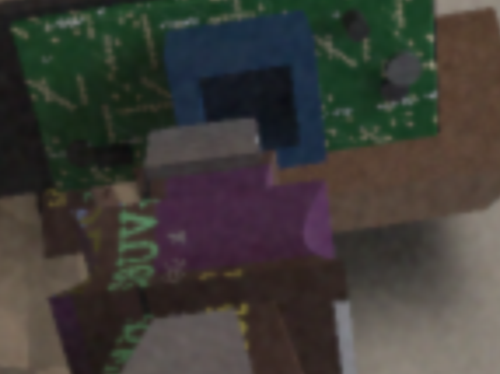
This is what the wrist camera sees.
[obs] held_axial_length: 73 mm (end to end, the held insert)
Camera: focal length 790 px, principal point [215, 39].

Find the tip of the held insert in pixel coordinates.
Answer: [210, 156]
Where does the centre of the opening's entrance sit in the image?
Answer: [249, 112]
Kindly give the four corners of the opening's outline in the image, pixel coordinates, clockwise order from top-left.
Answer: [194, 78], [290, 64], [300, 145], [209, 159]
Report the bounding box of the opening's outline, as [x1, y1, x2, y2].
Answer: [194, 64, 300, 159]
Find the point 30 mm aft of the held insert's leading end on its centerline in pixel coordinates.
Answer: [209, 270]
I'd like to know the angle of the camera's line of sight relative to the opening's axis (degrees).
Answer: 31°
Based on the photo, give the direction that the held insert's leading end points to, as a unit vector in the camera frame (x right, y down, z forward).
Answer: [0.00, -0.40, 0.92]
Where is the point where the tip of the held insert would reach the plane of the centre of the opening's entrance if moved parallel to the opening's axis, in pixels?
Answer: [207, 111]
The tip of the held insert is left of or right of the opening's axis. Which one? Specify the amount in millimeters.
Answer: left, 7.9 mm
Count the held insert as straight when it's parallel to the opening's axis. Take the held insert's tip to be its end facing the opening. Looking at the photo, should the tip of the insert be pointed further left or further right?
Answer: It should be pointed further left.
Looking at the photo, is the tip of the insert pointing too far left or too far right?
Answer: It's pointing too far right.
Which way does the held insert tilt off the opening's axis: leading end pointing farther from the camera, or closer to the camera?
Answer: farther
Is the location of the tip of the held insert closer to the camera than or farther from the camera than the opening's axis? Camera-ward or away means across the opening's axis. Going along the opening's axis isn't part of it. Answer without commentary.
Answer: closer
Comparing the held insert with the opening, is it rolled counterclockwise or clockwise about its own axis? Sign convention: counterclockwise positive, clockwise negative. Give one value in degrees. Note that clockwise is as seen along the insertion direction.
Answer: 0
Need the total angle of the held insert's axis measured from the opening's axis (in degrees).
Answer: 3°
